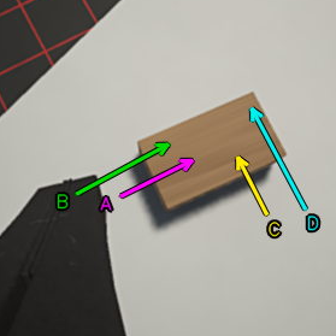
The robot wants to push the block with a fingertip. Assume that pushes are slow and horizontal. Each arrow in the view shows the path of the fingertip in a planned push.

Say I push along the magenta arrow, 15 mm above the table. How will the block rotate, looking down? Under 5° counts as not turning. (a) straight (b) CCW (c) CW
a

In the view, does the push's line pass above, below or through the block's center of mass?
Through it

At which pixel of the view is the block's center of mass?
[208, 153]

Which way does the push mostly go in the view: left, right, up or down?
right

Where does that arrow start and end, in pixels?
From [121, 196] to [191, 160]
